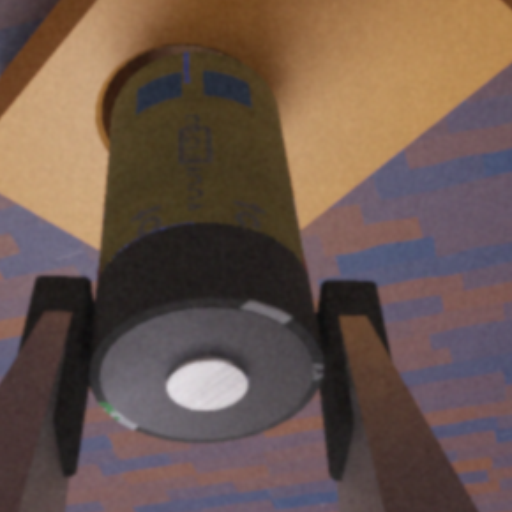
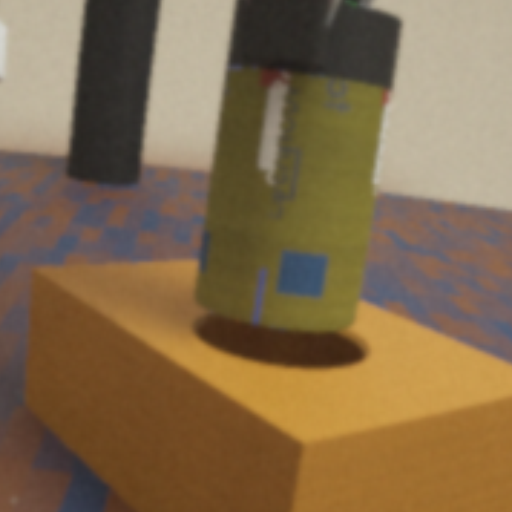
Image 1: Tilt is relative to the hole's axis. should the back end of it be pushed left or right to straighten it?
left
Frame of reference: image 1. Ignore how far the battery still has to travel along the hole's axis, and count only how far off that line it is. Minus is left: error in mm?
2.3 mm
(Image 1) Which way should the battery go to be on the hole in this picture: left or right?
left
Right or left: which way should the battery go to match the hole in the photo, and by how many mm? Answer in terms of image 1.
Left, 2.3 mm
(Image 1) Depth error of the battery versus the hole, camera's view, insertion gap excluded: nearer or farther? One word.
nearer
